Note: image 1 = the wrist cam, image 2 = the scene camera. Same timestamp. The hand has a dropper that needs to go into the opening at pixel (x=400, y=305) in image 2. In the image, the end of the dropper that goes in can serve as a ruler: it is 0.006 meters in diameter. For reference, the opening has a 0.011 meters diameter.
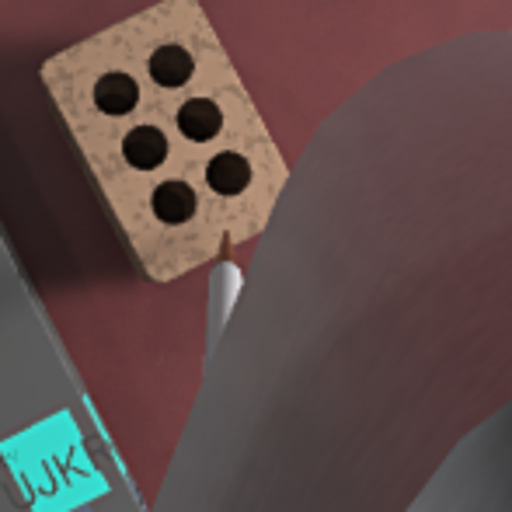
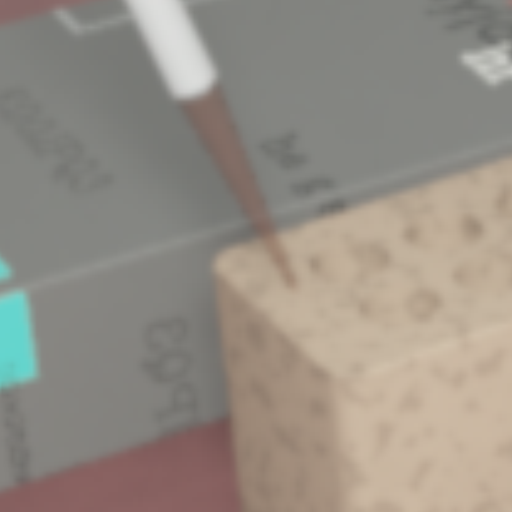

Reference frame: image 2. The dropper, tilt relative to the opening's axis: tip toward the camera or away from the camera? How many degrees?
9° toward

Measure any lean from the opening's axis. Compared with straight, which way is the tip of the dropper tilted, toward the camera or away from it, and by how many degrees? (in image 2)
Toward the camera, 9°

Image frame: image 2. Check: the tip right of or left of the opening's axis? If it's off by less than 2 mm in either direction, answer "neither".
Left

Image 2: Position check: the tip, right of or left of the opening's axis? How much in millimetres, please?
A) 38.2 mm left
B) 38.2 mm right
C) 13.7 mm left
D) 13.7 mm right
C

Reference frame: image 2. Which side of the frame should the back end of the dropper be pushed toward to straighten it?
Right

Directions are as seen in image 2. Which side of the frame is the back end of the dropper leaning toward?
Left
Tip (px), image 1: [226, 231]
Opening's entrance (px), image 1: [228, 173]
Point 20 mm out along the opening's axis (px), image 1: [241, 164]
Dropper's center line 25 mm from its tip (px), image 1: [225, 266]
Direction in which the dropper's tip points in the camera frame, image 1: [0.00, -0.44, 0.90]
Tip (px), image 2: [294, 289]
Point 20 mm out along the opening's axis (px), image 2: [387, 172]
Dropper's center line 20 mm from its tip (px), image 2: [231, 159]
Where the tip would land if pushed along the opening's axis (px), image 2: [296, 309]
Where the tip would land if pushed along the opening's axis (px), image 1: [224, 231]

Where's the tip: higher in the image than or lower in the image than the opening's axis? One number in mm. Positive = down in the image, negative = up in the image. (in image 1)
13.8

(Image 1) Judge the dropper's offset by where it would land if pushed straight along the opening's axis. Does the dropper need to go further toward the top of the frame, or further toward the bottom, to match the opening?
Further toward the top
